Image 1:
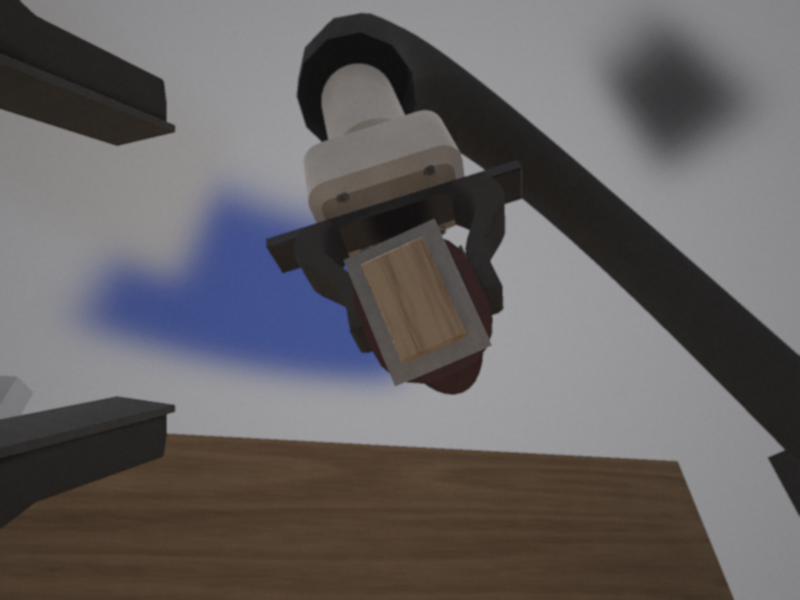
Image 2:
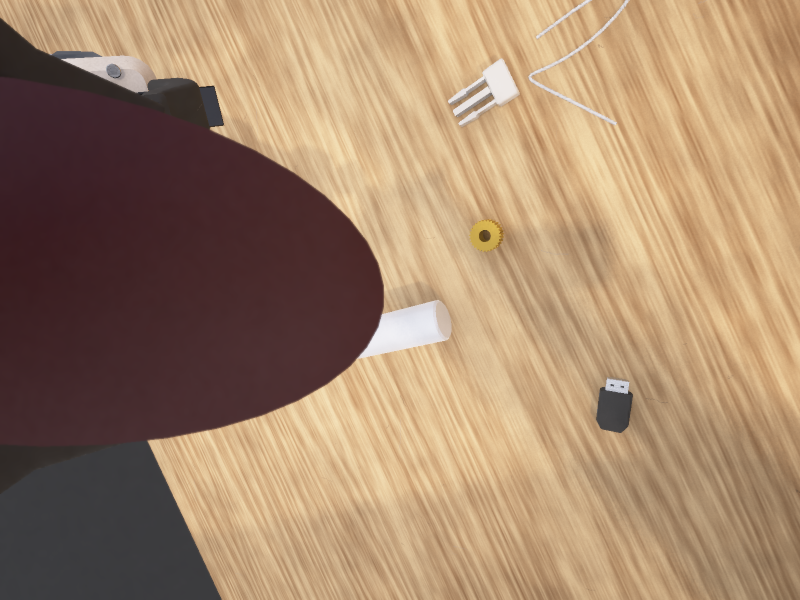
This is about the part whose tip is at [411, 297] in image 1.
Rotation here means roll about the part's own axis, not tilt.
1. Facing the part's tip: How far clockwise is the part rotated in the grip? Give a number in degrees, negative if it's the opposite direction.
-6
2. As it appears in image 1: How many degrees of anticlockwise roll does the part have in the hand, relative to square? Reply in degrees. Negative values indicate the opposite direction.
6
